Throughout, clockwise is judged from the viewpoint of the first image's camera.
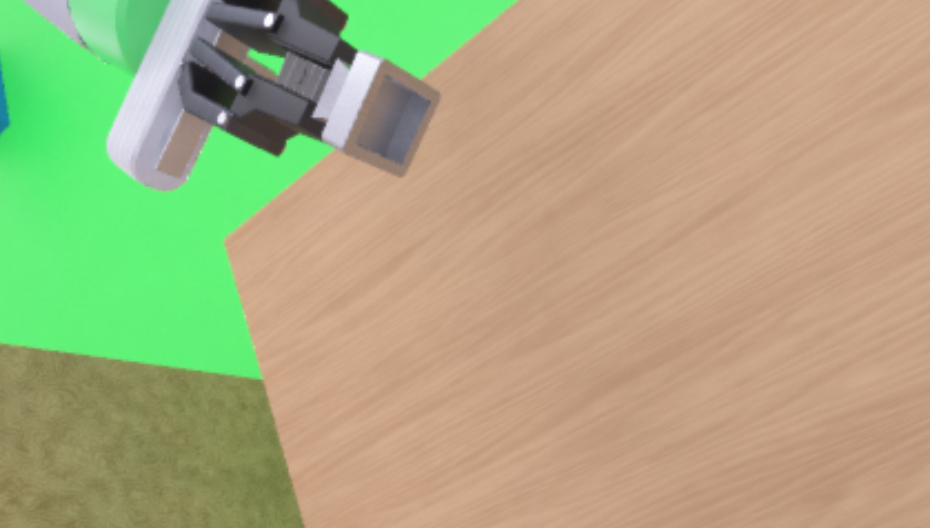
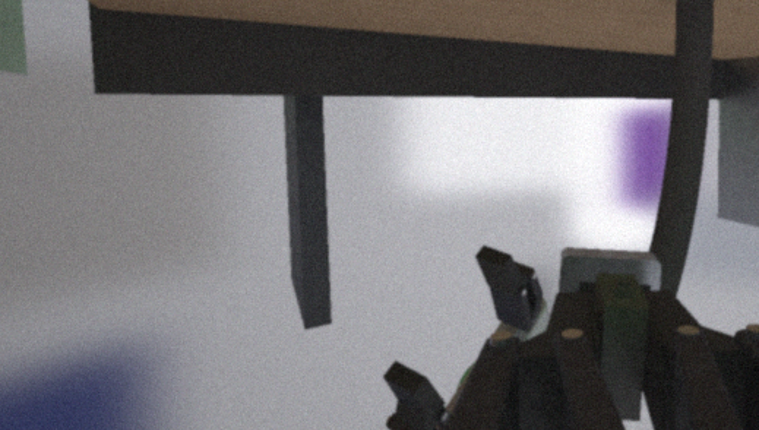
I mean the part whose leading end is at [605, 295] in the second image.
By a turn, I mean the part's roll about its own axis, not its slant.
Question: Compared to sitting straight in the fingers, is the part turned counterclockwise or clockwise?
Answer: Counterclockwise
